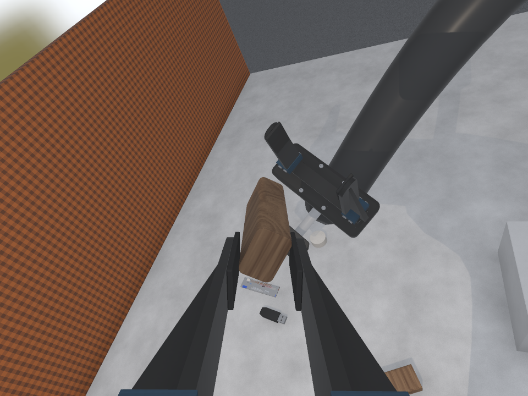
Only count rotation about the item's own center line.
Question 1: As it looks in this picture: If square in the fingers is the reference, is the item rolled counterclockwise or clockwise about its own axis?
Clockwise

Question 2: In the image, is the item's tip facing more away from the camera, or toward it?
Away

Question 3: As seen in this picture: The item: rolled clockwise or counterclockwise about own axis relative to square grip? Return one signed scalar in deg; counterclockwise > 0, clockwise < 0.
-25

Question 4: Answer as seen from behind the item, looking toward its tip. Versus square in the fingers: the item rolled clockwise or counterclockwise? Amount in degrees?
Clockwise, 25°
